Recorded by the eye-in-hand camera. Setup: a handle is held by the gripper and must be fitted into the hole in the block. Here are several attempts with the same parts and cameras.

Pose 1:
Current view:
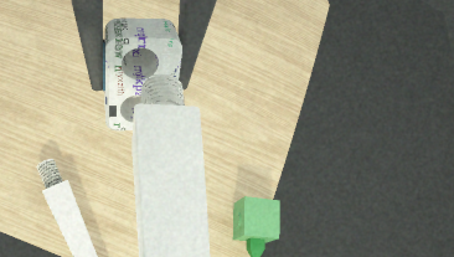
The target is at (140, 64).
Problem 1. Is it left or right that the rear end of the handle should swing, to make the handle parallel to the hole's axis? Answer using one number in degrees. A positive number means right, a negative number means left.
5
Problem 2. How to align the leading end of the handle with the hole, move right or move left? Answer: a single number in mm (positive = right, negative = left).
-7
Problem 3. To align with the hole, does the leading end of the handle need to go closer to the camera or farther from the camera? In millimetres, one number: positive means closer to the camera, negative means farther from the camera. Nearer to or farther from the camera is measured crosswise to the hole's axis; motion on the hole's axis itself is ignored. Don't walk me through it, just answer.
-4
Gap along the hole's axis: 31 mm

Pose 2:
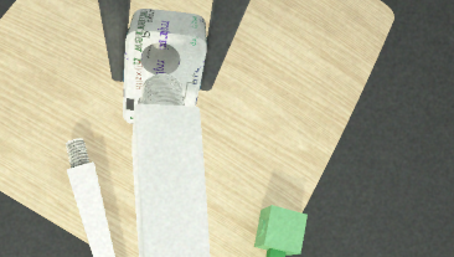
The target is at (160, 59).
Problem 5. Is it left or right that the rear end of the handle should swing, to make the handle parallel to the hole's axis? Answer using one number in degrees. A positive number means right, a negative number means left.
-6
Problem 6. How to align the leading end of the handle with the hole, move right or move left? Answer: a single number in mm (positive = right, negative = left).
-2
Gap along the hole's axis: 22 mm

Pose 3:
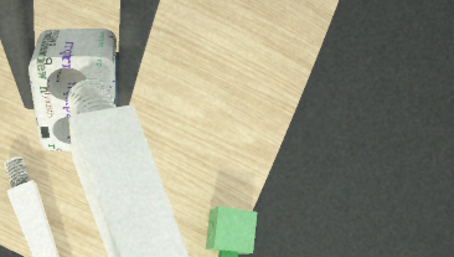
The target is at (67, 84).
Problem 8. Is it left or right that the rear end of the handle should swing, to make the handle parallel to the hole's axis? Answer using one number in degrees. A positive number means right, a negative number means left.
-16
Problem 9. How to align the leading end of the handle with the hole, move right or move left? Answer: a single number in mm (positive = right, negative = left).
-8
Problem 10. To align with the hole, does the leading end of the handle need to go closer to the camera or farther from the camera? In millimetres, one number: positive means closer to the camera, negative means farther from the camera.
-4
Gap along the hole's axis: 10 mm

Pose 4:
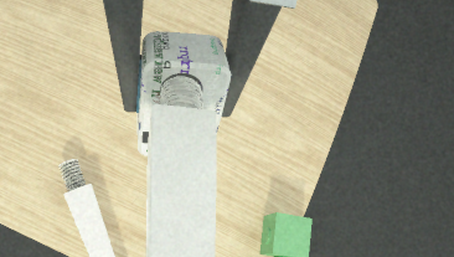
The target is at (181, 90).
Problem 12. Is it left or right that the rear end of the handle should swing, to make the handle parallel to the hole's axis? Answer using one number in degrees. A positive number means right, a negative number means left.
4
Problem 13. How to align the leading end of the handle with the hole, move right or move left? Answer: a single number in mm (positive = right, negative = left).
0
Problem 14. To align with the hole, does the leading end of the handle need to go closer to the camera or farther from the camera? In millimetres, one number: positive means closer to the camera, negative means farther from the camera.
0
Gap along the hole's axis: 1 mm

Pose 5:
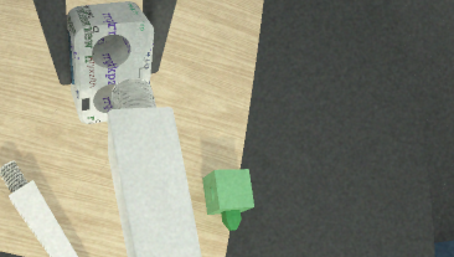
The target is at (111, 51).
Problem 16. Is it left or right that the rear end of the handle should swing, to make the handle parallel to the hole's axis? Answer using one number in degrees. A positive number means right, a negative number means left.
8
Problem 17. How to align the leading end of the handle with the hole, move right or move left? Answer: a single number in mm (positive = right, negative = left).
0
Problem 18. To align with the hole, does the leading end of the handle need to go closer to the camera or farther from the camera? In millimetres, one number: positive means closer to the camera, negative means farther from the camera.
5
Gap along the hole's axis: 25 mm
